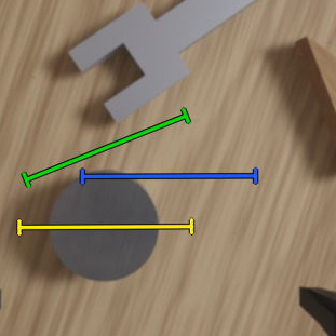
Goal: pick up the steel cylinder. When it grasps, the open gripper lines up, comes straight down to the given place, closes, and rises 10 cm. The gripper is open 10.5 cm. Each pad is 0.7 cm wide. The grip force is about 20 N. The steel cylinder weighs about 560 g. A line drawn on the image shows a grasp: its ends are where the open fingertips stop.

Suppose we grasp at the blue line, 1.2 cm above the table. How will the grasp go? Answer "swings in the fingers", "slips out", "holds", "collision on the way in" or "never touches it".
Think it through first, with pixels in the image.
Open fingertips: (82, 176) and (255, 175)
Way in: a finger hits the steel cylinder at (80, 178).
Answer: collision on the way in
